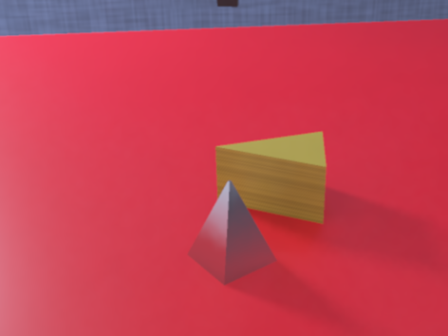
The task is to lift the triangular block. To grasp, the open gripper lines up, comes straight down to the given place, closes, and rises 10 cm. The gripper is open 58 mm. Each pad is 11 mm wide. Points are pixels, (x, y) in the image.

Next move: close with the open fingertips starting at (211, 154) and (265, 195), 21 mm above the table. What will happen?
It's held firmly, and lifts cleanly.
